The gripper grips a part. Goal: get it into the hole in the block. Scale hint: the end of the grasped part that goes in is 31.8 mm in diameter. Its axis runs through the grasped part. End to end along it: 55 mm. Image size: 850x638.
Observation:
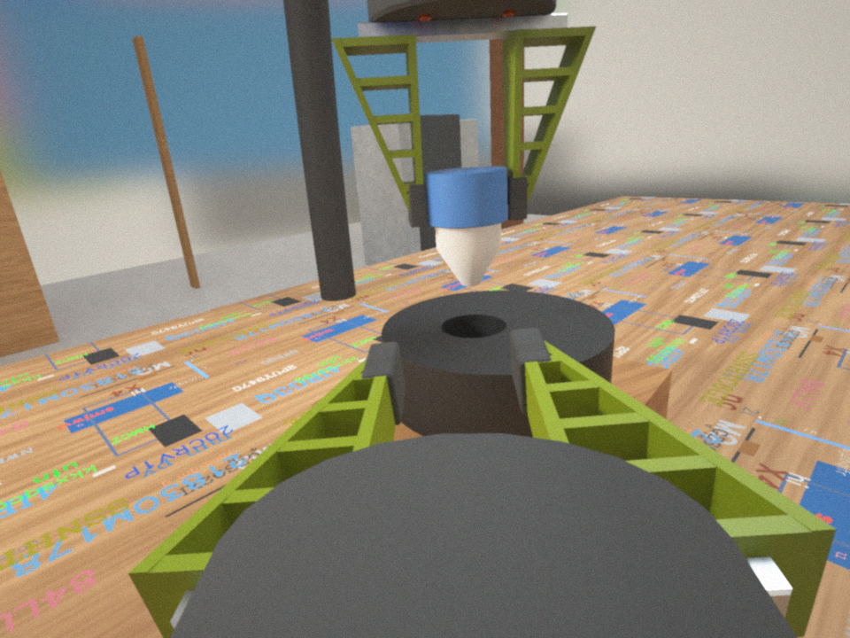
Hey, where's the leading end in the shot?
[470, 283]

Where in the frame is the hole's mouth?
[473, 325]

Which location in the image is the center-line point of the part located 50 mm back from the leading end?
[465, 181]

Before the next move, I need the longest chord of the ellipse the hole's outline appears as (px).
65 px

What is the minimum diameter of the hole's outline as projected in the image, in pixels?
24 px

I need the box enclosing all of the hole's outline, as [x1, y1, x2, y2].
[440, 314, 506, 338]

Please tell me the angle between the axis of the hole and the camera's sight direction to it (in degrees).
69°

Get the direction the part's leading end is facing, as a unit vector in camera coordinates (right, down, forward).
[0.08, 0.94, 0.35]

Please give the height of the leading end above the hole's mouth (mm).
24 mm

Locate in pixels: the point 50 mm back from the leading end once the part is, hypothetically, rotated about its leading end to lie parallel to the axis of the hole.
[467, 181]

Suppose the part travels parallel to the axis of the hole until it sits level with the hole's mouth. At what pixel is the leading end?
[471, 327]

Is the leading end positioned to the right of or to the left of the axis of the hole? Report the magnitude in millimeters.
left, 1 mm

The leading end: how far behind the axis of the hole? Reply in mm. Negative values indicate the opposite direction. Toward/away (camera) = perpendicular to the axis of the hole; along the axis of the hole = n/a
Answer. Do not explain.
-3

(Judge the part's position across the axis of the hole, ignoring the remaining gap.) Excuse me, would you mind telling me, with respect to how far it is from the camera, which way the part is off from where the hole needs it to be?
Too near the camera

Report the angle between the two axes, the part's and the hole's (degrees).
1°
